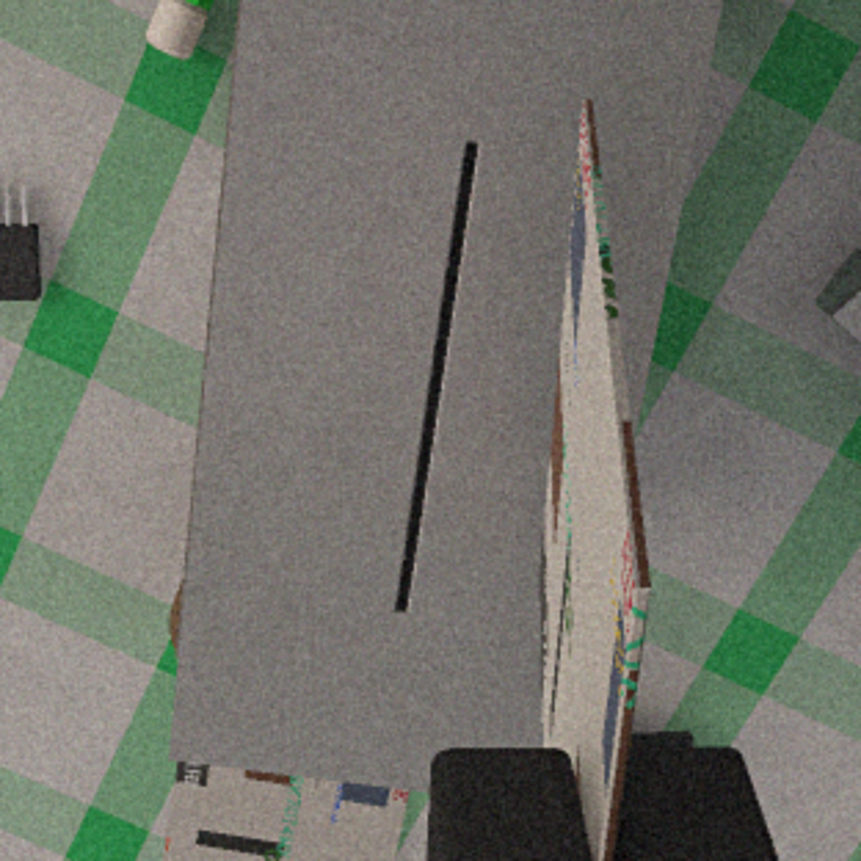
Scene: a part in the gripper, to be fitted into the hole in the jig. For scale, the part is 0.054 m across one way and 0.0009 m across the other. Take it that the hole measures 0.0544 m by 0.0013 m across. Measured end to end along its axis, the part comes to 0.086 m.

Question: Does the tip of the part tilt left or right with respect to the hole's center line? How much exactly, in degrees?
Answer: Right, 4 degrees
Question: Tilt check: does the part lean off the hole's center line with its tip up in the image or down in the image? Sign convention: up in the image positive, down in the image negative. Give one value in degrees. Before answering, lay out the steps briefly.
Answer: Tip at [563, 356]
50 mm back along its center line: [578, 623]
If it were straight, that would be at [630, 489]
The difference has a component of 140.7 px down in the image
At about 11.9 px/mm, that's 140.7 / 11.9 = 11.8 mm
Its tail end leans asin(11.8 / 50) = 14° that way, so its tip points up in the image
=> +14
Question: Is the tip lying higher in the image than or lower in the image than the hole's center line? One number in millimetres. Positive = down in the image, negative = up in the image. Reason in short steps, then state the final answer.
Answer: Tip at [563, 356], hole at [435, 390]
Gap along the axis ≈ 10.8 mm
Pushed straight in, it lands at [553, 335]
Its miss has a component of 55.9 px up in the image
Scale that way ≈ 8.8 px/mm
Offset = 55.9 / 8.8 = 6.4 mm
=> -6.4
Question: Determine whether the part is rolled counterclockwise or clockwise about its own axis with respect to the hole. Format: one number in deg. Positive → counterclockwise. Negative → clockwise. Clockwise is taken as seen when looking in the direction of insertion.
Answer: +6
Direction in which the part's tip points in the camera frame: [0.11, -0.59, 0.80]
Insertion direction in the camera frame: [0.05, -0.38, 0.92]
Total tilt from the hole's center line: 14 degrees
